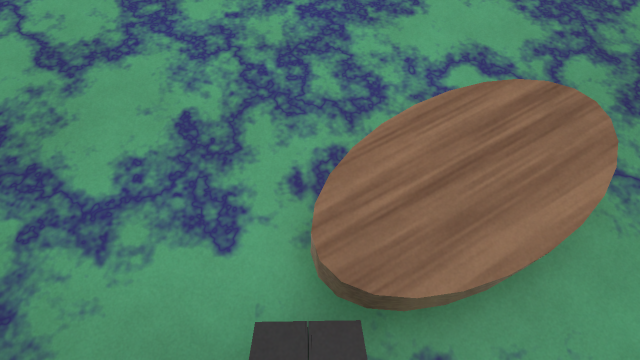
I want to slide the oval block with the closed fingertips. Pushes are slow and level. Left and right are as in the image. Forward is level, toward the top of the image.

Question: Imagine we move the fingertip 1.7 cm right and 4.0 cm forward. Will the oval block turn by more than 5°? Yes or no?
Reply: Yes

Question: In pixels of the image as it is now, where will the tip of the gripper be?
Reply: (362, 217)

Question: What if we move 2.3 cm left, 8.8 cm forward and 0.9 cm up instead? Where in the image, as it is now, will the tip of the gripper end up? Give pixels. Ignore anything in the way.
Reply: (248, 83)

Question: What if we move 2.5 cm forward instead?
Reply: (309, 260)
